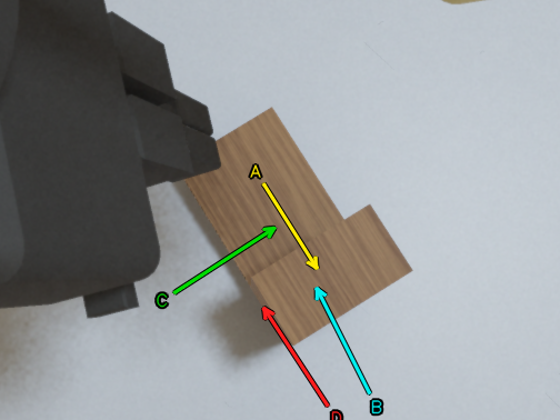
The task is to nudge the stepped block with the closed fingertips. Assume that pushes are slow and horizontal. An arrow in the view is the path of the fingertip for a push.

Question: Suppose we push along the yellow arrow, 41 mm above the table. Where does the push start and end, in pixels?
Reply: From (263, 184) to (316, 267)

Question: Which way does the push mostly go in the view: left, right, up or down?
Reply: down

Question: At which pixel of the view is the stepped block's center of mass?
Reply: (302, 253)

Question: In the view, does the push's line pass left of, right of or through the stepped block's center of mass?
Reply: Through it

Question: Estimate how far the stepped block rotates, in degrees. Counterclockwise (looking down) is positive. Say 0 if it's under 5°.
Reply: 0
